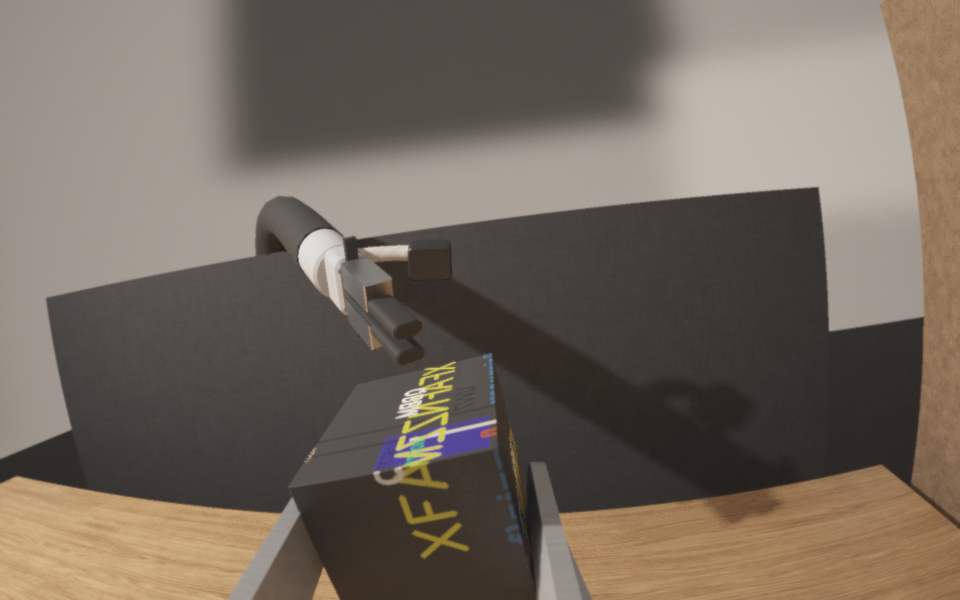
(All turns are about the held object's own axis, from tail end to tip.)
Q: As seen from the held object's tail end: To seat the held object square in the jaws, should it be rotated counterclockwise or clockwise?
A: Clockwise
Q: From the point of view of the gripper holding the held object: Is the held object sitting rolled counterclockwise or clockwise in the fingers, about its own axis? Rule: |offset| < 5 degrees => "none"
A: Counterclockwise
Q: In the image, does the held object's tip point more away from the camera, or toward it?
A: Away
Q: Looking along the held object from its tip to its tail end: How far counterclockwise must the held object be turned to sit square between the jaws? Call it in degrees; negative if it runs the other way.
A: 14
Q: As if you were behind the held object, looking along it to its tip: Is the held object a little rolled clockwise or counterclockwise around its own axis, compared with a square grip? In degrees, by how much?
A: Counterclockwise, 14 degrees
